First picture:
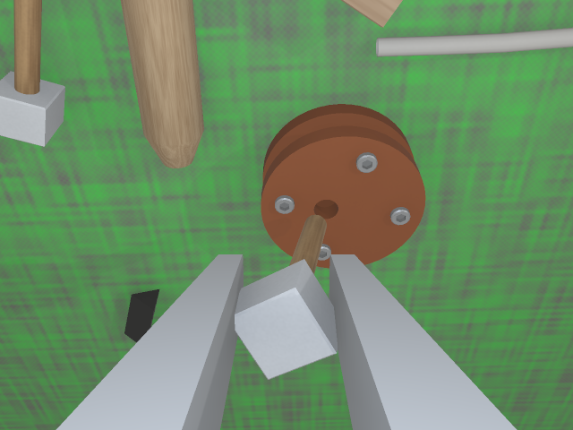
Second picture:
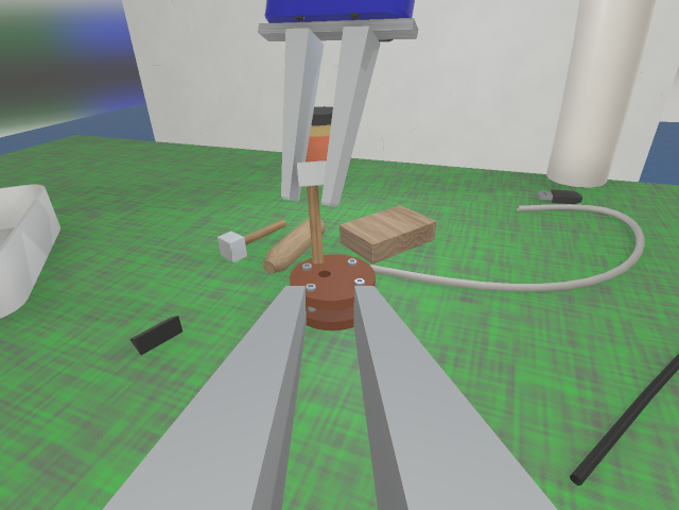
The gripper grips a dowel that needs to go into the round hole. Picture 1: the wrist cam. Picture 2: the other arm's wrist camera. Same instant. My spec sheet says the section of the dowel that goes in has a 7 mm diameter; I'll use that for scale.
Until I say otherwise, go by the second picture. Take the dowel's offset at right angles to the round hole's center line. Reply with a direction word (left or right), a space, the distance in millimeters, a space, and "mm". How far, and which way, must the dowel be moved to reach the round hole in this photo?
right 3.5 mm

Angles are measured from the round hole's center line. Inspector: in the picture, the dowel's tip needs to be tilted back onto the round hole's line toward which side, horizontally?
Left

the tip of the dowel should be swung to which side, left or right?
left

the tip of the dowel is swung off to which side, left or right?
right

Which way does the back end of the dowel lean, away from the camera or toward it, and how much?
Away from the camera, 19 degrees.

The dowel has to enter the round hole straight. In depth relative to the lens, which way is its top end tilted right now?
Away from the lens

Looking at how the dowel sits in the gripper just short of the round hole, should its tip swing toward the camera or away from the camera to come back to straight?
Its tip should swing 19° away from the camera.

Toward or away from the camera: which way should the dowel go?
Toward the camera

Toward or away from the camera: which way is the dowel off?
Away from the camera

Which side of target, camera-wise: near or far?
Far.
